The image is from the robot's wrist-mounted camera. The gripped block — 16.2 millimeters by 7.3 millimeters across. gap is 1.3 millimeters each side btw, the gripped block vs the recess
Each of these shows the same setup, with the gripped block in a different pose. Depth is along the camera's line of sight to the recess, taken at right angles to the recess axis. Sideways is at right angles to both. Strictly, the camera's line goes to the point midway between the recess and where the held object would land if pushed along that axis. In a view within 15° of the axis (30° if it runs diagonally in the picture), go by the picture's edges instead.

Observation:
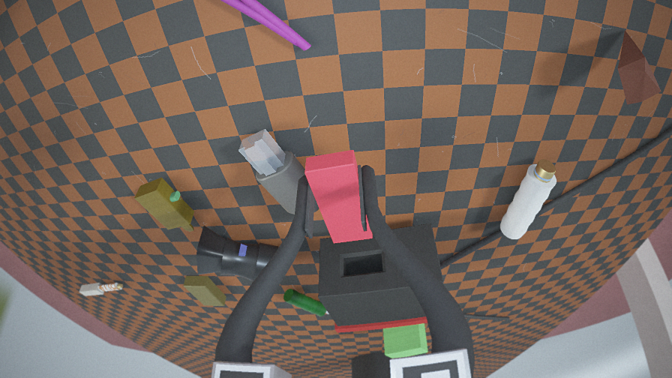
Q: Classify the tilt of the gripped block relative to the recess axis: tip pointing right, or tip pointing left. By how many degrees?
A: 0°
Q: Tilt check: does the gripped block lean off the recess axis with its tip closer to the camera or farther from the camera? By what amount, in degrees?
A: 0°
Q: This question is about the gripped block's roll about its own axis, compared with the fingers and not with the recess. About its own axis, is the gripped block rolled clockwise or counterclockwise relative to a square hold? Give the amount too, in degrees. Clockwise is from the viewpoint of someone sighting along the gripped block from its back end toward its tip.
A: 0°
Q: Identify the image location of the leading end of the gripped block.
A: (352, 234)
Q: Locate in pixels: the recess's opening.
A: (362, 263)
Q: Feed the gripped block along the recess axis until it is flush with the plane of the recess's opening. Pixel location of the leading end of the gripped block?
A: (362, 263)
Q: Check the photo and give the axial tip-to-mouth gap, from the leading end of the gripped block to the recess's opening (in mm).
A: 25.0 mm

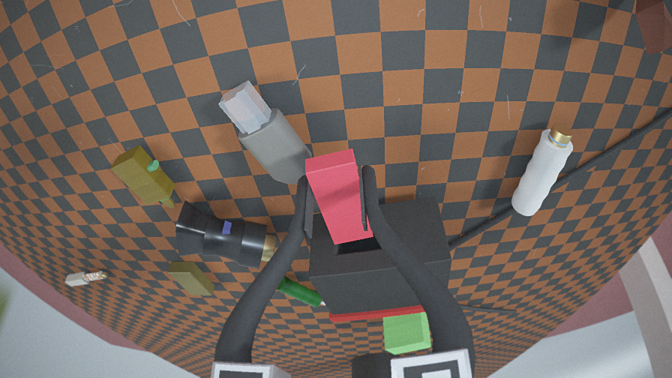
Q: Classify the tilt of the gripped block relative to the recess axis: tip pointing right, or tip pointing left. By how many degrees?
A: 0°
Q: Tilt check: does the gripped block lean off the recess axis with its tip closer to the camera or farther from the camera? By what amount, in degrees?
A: 0°
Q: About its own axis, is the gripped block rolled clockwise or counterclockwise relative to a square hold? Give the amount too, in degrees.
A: counterclockwise, 5°
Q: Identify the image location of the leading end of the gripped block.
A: (352, 234)
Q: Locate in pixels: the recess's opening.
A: (359, 239)
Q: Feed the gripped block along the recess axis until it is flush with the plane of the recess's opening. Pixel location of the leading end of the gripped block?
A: (354, 237)
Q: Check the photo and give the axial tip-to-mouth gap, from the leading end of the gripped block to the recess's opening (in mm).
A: 3.0 mm

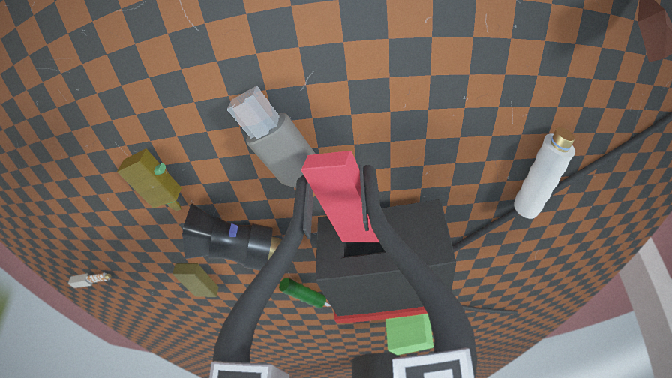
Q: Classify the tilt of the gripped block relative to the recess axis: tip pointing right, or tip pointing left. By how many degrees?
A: right, 7°
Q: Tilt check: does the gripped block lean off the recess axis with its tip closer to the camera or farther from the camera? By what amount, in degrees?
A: closer, 4°
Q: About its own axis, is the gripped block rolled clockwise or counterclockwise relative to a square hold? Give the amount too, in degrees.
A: clockwise, 15°
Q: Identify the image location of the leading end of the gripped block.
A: (362, 235)
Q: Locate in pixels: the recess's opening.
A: (364, 242)
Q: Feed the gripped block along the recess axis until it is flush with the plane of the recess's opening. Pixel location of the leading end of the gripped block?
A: (364, 243)
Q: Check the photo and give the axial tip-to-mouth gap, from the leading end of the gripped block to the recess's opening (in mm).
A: 6.4 mm

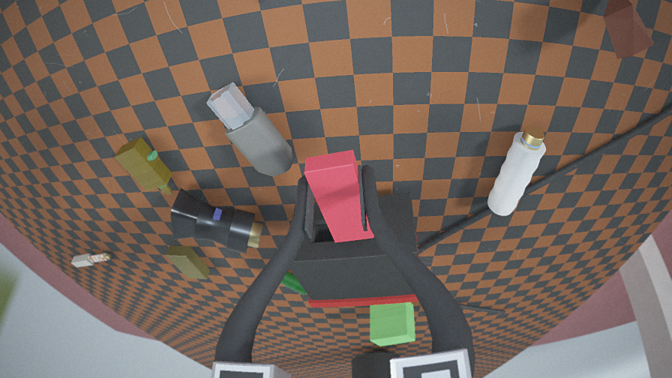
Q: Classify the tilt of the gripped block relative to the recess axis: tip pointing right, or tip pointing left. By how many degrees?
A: right, 1°
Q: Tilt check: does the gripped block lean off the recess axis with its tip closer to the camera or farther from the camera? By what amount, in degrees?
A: 0°
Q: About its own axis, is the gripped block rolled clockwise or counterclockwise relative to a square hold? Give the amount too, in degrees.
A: clockwise, 1°
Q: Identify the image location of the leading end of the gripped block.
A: (354, 233)
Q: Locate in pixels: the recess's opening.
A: (334, 229)
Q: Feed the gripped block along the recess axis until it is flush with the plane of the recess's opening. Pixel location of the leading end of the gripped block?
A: (357, 242)
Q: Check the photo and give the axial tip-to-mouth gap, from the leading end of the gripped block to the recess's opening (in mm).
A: 6.9 mm

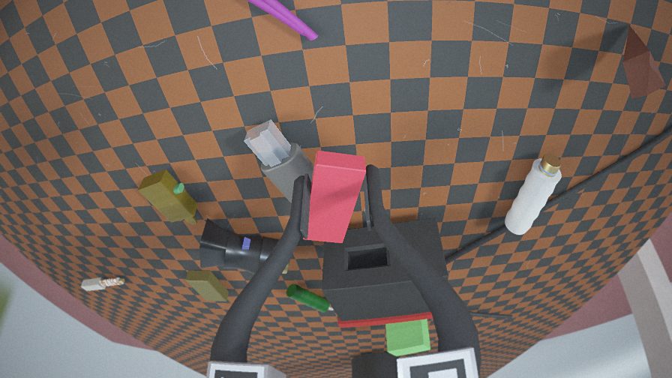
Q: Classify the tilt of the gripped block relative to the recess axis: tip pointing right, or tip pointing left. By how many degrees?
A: left, 21°
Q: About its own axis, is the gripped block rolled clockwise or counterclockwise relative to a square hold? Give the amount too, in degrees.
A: 0°
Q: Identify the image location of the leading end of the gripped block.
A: (323, 234)
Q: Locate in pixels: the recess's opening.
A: (366, 256)
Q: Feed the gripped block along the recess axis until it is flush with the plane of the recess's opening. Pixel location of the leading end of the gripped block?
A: (336, 263)
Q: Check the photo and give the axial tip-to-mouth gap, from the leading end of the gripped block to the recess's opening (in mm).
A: 25.3 mm

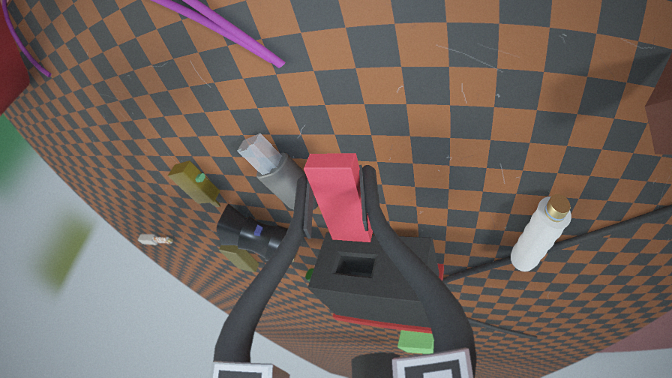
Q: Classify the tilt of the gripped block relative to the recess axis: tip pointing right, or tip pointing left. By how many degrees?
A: left, 7°
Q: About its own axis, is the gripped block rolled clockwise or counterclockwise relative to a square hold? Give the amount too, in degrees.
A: clockwise, 14°
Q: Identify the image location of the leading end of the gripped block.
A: (353, 234)
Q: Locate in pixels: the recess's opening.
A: (354, 264)
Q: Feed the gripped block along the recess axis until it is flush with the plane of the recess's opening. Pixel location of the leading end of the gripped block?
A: (370, 264)
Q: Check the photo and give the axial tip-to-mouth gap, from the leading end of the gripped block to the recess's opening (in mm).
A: 28.5 mm

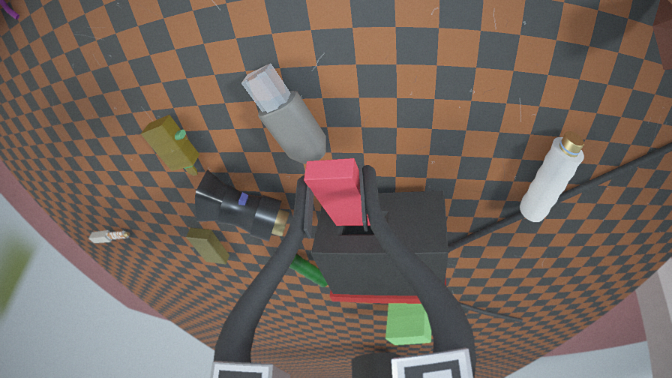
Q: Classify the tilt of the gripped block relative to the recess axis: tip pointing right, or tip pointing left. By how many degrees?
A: right, 5°
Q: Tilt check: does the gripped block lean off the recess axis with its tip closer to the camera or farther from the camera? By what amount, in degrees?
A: farther, 14°
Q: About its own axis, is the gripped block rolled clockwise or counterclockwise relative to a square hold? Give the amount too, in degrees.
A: clockwise, 9°
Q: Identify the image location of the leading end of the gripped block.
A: (355, 217)
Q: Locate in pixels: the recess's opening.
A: (363, 223)
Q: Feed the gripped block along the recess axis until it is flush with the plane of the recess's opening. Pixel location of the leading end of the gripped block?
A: (357, 223)
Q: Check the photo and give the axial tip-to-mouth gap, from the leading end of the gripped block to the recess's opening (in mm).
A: 4.2 mm

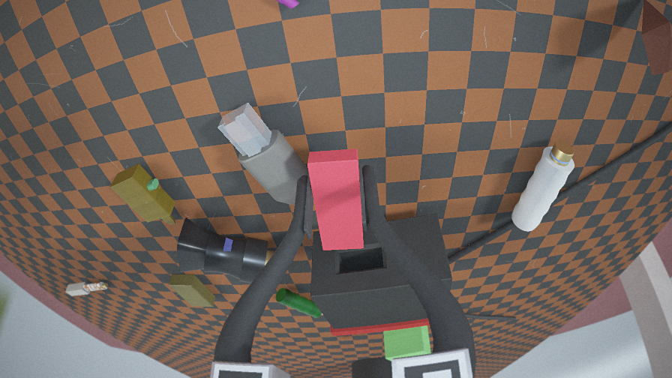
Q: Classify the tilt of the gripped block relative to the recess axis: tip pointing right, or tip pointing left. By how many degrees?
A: left, 9°
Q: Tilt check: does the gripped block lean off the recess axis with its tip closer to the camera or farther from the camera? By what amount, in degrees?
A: closer, 7°
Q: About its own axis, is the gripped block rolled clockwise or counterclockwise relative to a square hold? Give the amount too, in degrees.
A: counterclockwise, 1°
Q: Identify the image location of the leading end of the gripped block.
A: (343, 243)
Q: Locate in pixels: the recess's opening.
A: (360, 258)
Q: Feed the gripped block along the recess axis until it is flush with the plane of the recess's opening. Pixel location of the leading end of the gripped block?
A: (347, 254)
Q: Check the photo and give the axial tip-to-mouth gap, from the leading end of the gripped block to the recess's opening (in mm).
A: 9.4 mm
